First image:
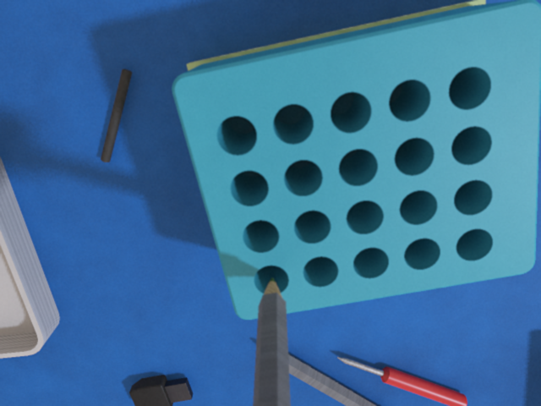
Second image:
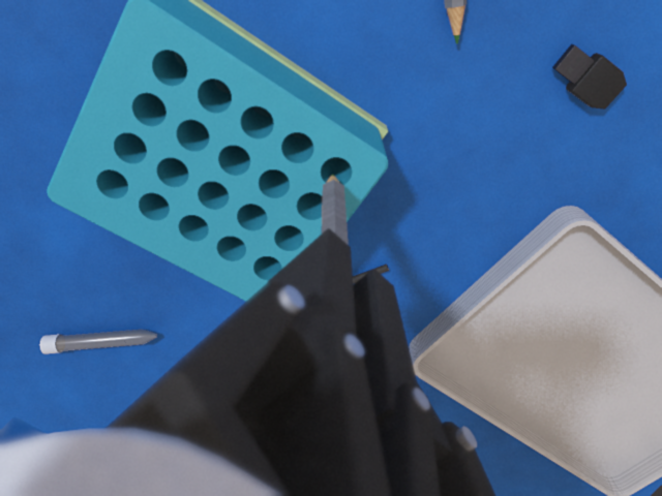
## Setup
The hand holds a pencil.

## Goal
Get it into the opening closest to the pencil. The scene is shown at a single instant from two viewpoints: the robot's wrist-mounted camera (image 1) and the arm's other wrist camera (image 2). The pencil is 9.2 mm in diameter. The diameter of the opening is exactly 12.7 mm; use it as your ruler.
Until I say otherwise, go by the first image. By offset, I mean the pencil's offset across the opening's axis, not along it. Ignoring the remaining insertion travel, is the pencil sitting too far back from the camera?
No.
